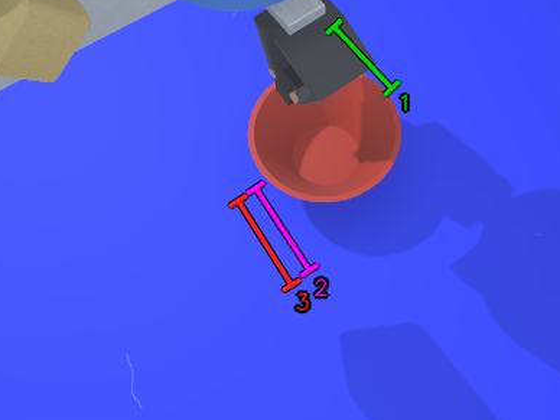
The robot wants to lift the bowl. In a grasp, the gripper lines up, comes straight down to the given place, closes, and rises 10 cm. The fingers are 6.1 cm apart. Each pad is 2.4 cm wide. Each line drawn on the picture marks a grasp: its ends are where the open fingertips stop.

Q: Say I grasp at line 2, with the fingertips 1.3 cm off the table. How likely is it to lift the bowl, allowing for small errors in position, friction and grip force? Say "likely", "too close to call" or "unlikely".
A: unlikely
